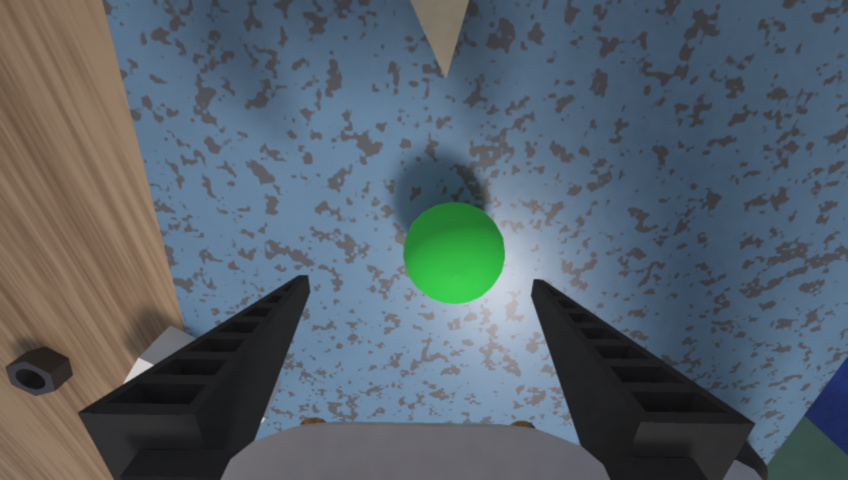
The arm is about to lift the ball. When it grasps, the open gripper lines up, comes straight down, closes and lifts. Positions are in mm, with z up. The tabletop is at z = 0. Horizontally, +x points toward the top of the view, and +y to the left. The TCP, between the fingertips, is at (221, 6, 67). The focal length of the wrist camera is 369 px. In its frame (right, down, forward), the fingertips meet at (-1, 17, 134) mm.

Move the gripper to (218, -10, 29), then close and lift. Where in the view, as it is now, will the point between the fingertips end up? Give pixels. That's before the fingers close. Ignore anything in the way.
(454, 245)

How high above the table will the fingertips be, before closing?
29 mm

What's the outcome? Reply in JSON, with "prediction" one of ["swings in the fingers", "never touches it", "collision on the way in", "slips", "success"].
{"prediction": "success"}

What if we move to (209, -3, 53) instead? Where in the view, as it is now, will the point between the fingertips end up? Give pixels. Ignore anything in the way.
(442, 290)

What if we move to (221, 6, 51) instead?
(421, 263)
